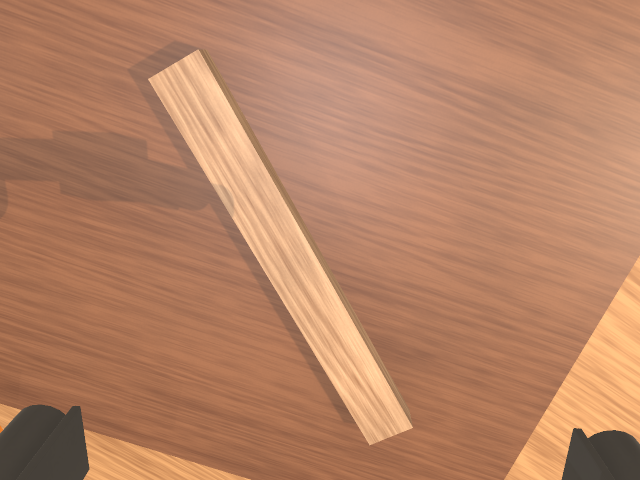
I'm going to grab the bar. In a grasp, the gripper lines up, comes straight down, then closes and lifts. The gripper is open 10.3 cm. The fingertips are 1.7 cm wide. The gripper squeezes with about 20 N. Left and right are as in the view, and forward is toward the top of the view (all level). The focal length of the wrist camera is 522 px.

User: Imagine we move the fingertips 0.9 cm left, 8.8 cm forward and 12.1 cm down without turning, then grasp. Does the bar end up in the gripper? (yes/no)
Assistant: no

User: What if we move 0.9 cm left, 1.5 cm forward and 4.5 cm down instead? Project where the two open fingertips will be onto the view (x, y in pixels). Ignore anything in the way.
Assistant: (116, 286) and (474, 300)

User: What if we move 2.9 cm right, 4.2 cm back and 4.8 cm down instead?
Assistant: (257, 445) and (574, 460)

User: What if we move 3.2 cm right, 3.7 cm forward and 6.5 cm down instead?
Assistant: (265, 197) and (602, 209)

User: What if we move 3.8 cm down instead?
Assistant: (146, 346) and (509, 361)

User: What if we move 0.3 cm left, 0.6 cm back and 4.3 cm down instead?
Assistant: (143, 354) and (490, 369)

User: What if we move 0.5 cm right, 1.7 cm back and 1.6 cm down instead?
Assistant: (142, 450) and (548, 469)

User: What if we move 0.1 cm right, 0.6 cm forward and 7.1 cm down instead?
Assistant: (180, 281) and (484, 293)
